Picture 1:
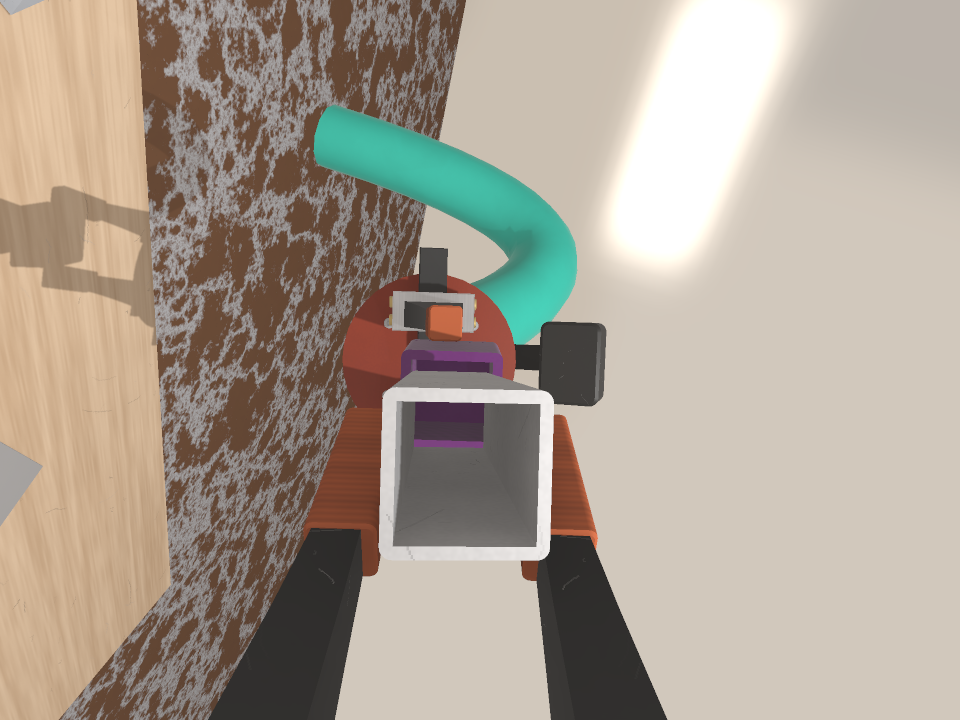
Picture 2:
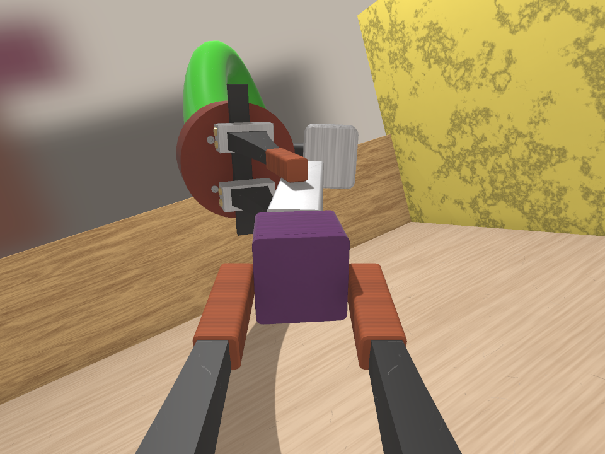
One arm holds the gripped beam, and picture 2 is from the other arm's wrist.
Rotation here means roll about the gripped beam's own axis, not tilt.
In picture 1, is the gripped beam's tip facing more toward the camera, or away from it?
Away

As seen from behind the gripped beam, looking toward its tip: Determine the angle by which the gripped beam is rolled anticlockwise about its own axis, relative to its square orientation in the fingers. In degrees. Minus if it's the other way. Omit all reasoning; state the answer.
1
